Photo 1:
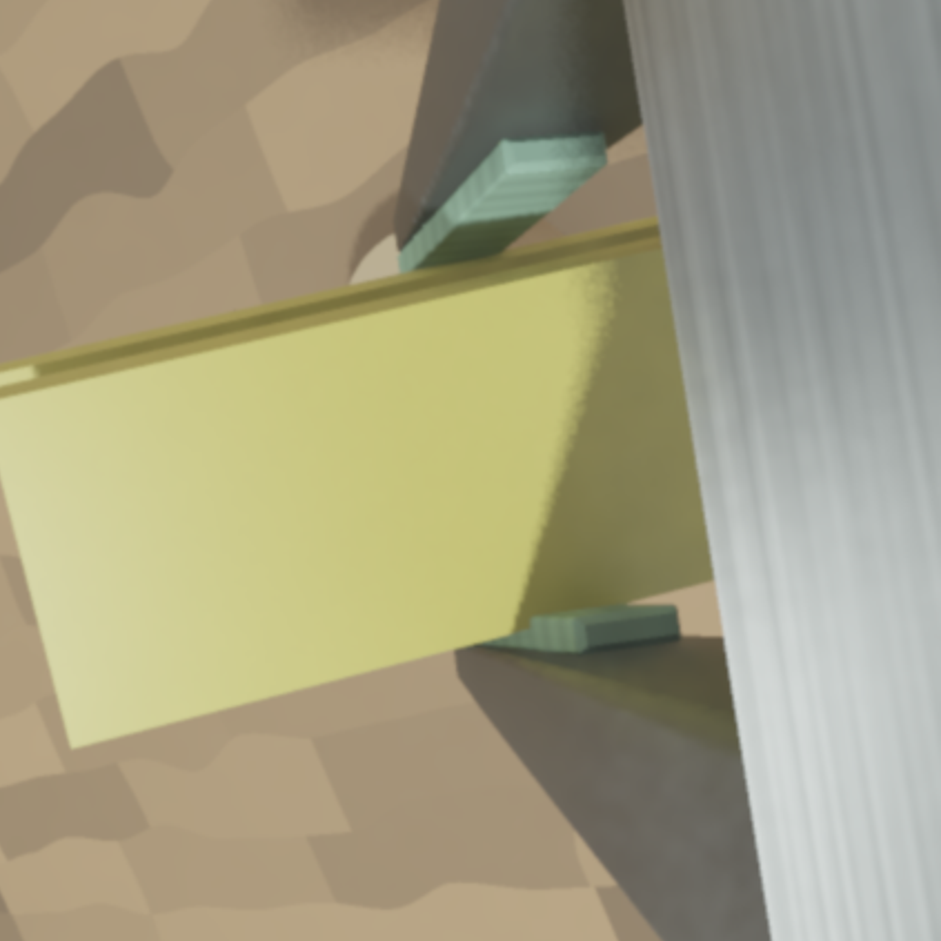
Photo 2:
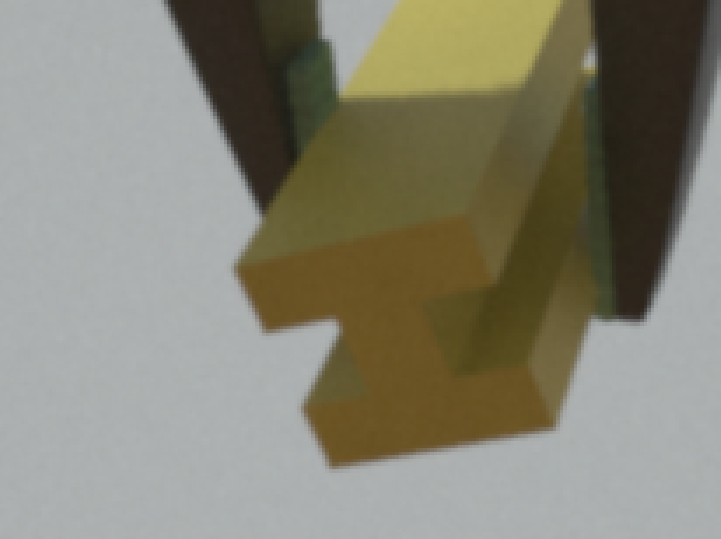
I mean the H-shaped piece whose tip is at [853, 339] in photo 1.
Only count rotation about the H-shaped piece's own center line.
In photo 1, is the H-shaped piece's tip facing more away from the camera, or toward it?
away
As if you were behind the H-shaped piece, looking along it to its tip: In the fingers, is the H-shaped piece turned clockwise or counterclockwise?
clockwise
